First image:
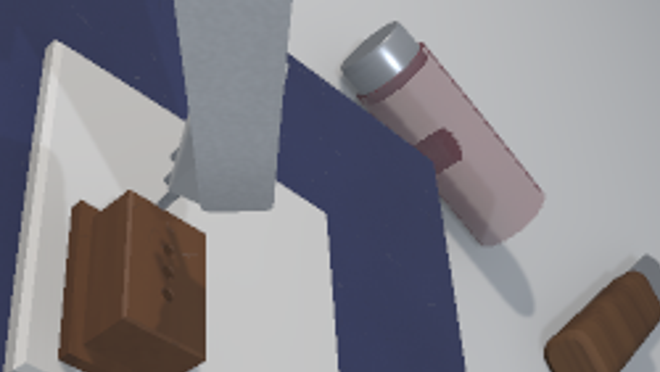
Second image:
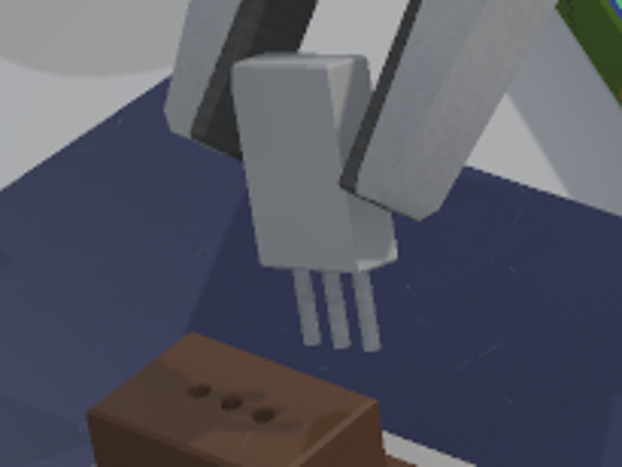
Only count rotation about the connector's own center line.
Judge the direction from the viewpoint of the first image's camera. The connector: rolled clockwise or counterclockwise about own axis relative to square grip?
Clockwise
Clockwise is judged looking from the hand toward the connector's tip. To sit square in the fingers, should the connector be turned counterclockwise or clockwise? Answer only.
Counterclockwise
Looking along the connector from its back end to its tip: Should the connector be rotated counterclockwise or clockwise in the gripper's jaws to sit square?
Counterclockwise
